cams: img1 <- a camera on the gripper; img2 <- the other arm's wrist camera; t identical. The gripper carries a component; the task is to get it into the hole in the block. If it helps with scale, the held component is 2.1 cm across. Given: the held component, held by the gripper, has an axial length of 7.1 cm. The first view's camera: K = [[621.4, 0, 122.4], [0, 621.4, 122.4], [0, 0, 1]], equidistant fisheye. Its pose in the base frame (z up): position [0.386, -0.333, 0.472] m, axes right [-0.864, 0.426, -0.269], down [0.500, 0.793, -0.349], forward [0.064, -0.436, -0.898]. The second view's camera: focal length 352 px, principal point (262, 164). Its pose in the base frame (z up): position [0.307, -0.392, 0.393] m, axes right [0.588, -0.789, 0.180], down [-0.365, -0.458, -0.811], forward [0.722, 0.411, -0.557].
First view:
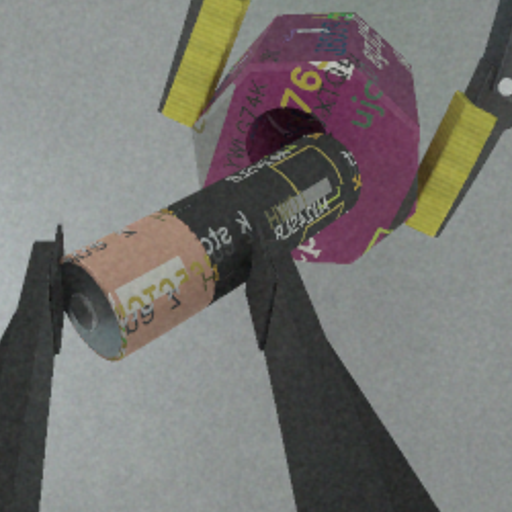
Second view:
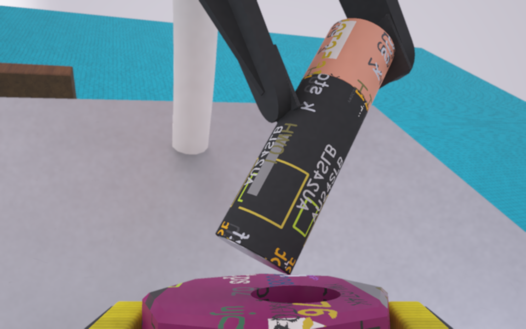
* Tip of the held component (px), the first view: (325, 174)
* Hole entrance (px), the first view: (287, 147)
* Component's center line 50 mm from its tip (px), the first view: (172, 264)
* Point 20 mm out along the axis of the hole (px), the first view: (275, 185)
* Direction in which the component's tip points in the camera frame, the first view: [0.78, -0.29, 0.55]
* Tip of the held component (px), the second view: (251, 255)
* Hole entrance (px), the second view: (295, 293)
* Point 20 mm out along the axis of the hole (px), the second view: (292, 212)
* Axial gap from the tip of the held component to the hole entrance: 9.5 mm
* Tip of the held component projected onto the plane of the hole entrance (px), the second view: (251, 295)
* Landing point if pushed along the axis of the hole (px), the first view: (329, 156)
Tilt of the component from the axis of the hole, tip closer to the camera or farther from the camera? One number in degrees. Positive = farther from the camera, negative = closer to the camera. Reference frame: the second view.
-10
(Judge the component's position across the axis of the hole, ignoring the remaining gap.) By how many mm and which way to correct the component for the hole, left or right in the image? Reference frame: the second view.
10.6 mm right
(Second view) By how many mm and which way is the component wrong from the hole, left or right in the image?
10.6 mm left
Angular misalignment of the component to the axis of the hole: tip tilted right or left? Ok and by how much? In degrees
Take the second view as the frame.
Left, 28 degrees
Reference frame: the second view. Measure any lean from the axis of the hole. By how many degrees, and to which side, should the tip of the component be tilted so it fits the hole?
28° to the right
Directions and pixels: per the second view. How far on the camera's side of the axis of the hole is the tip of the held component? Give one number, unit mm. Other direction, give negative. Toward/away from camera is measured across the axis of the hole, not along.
2.6
